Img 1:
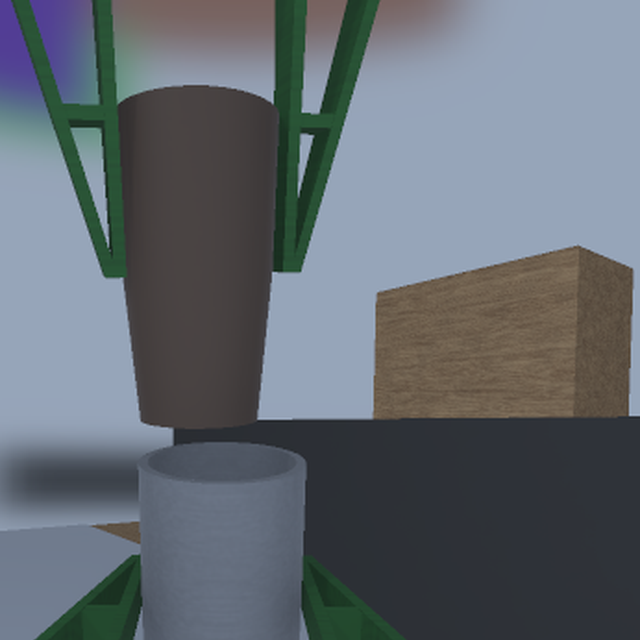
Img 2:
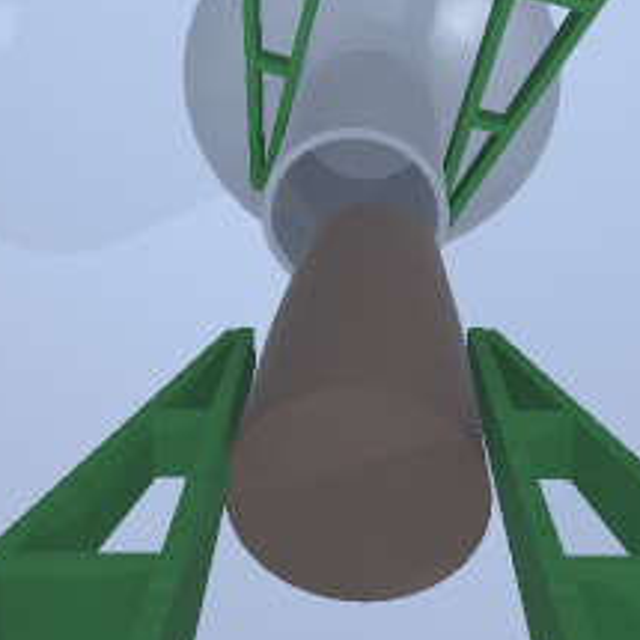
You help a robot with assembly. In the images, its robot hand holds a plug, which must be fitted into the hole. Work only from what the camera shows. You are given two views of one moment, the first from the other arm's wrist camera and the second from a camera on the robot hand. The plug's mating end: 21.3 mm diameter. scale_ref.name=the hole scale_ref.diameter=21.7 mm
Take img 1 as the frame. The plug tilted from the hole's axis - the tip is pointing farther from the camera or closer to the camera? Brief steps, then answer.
Tip at (199, 419)
30 mm back along its center line: (197, 206)
If it were straight, that would be at (198, 205)
The difference has a component of 1.1 px farther from the camera
At about 1.31 px/mm, that's 1.1 / 1.31 = 0.8 mm
Its back end leans asin(0.8 / 30) = 2° that way, so its tip points closer to the camera
=> Closer
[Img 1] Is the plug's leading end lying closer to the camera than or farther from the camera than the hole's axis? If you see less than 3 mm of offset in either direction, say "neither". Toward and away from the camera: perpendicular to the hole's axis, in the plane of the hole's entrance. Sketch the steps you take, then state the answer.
Img 1: tip at (199, 419), hole at (221, 460)
Img 2: tip at (371, 266), hole at (354, 217)
Let g be the gap along the axis, d the offset away from img 1's camera, and s the offset to the right in img 1
s ≈ -3.4 mm
In img 1 it looks 6.1 mm out along the axis: 0.97 g + 0.25 d + 0.01 s = 6.1
In img 2 it looks 5.9 mm out along the axis: 0.4 g + 0.91 d - 0.12 s = 5.9
Solving: g = 5.4 mm, d = 3.7 mm
=> Farther
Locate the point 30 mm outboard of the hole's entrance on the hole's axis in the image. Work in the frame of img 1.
(222, 243)
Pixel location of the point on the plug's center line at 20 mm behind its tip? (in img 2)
(366, 357)
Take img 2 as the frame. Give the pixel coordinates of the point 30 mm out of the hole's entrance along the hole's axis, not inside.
(340, 339)
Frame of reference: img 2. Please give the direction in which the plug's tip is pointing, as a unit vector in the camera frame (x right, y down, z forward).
[0.06, -0.36, 0.93]
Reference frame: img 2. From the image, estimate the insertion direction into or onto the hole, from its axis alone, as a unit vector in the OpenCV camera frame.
[0.06, -0.34, 0.94]
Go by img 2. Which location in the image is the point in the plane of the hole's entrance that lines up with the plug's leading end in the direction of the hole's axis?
(373, 248)
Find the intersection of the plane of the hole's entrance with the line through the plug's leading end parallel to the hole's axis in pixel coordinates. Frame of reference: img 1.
(199, 454)
